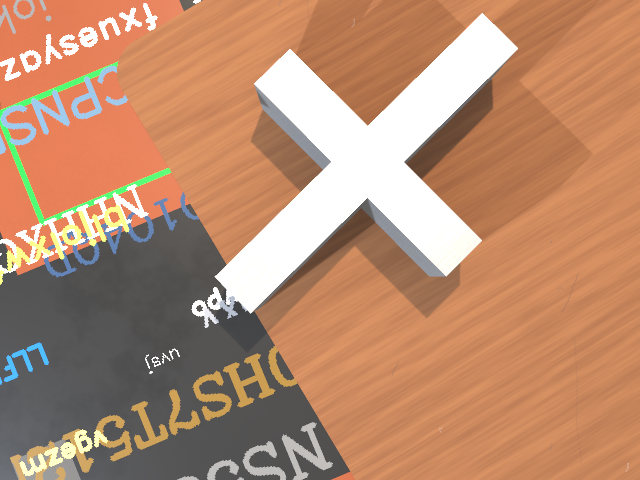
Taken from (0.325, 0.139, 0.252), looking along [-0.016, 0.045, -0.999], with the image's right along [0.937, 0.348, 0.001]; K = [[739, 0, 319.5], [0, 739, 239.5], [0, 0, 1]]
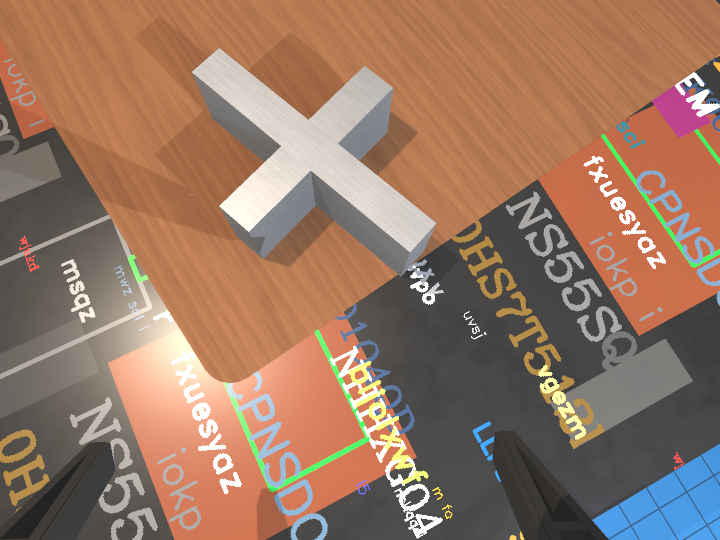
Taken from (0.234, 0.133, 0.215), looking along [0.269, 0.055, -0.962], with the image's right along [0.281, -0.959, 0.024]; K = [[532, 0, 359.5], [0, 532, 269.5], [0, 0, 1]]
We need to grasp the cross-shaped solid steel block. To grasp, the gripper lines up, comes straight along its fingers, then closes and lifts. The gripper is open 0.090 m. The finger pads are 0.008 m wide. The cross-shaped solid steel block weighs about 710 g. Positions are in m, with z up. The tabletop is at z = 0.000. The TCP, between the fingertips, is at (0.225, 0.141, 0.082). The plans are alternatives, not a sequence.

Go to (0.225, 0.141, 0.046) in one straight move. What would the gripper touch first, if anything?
Nothing

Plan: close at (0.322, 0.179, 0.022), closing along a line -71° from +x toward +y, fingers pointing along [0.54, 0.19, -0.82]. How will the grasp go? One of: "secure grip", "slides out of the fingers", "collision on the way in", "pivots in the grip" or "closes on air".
slides out of the fingers

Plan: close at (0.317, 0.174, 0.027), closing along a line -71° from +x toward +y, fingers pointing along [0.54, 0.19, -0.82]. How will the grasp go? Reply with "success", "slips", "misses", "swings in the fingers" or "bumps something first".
slips
